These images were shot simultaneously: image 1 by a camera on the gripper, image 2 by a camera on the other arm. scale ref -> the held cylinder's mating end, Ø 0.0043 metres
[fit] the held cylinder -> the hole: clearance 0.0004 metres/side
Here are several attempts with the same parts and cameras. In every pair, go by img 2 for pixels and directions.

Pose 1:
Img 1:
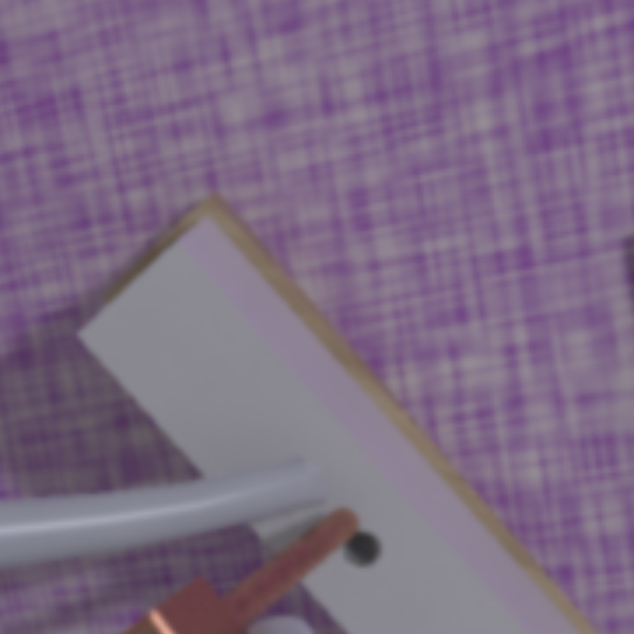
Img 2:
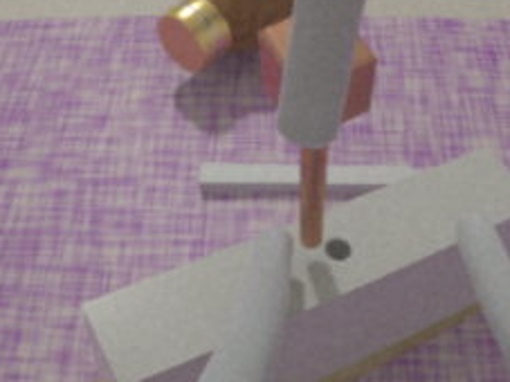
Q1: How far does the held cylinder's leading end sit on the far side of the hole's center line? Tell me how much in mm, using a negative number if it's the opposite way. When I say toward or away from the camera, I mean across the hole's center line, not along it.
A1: -2
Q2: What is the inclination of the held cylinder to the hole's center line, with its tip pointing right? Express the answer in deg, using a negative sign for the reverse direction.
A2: 2
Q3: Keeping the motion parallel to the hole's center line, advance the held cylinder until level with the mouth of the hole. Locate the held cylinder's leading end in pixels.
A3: [308, 252]
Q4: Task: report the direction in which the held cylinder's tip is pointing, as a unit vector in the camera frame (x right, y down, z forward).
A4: [0.00, 0.45, 0.89]

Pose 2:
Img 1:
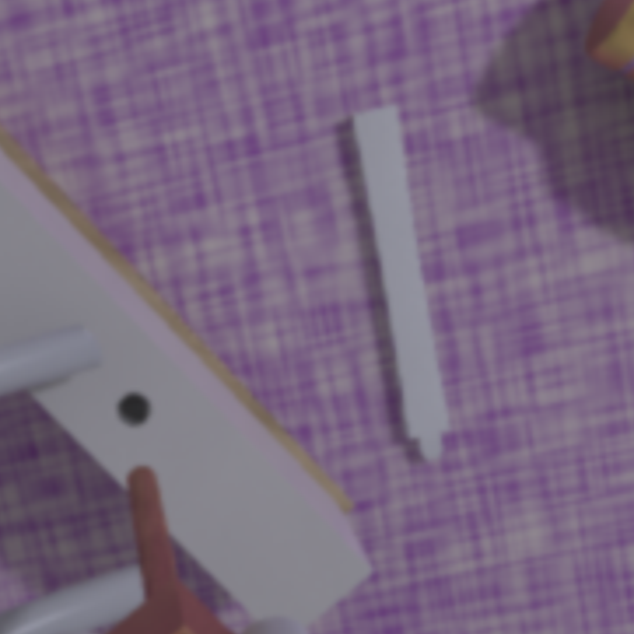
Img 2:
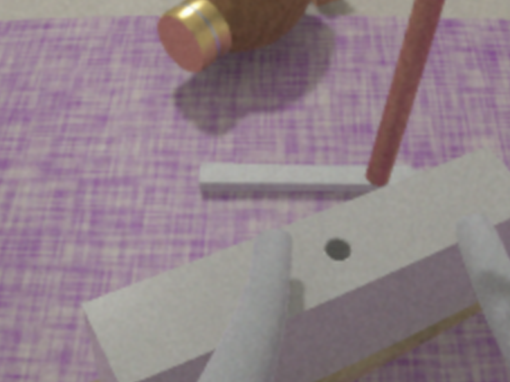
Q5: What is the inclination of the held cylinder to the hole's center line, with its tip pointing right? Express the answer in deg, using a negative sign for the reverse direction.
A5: -3
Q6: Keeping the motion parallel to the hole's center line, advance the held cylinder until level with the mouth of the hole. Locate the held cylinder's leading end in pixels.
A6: [359, 252]
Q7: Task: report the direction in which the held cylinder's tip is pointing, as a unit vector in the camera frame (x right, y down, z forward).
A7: [-0.14, 0.67, 0.73]

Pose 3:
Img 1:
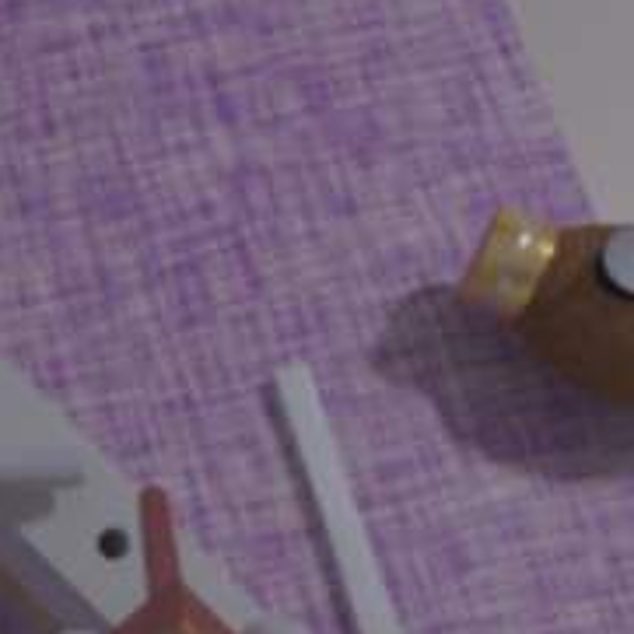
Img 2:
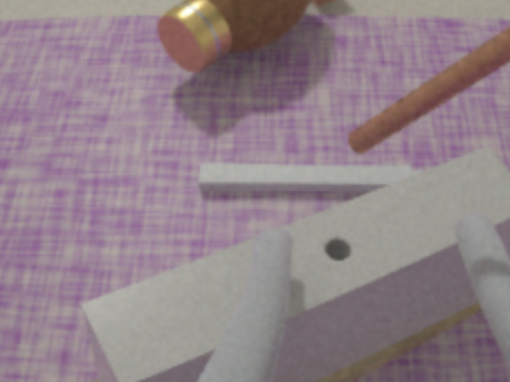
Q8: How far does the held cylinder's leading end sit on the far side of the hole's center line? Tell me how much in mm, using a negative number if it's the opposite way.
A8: 2
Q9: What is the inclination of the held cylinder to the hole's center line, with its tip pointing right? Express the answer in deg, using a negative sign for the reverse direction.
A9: -32
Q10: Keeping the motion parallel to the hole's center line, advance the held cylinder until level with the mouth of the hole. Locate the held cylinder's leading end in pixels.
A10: [338, 240]
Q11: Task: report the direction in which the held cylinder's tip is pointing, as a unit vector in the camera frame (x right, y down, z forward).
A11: [-0.56, 0.36, 0.75]

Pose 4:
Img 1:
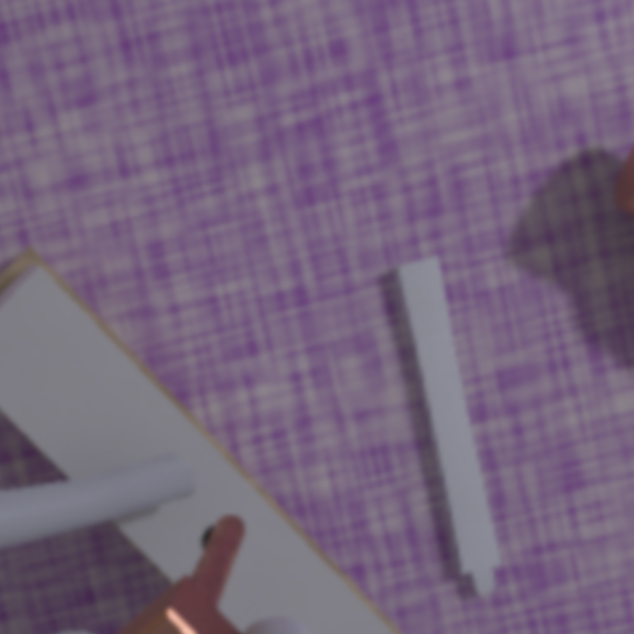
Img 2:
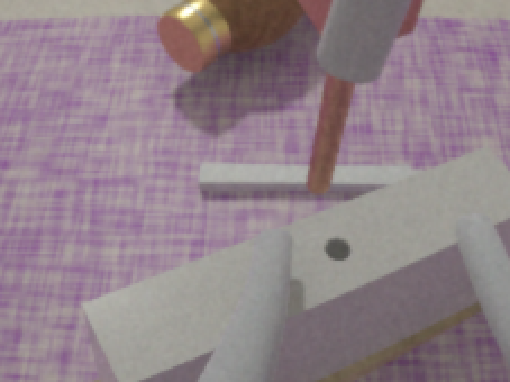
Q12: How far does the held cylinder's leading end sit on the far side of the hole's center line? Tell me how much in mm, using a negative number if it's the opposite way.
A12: -1
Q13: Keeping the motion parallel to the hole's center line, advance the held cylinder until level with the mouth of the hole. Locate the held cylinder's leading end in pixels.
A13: [308, 248]
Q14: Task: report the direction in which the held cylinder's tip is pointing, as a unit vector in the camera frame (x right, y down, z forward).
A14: [-0.07, 0.43, 0.90]

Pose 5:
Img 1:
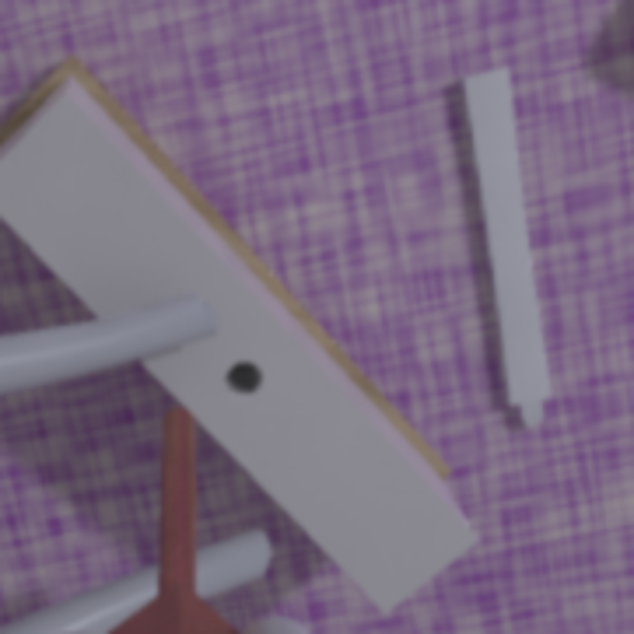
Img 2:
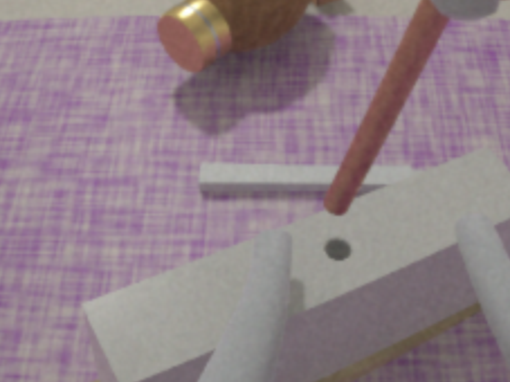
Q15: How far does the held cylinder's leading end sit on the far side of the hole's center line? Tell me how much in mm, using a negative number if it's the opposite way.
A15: -11
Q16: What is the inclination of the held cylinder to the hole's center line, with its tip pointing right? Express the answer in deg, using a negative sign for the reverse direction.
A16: -11
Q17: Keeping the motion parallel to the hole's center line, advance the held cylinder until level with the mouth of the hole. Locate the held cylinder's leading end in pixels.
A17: [319, 292]
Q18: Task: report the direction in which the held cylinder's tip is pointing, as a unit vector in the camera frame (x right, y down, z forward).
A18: [-0.25, 0.58, 0.77]
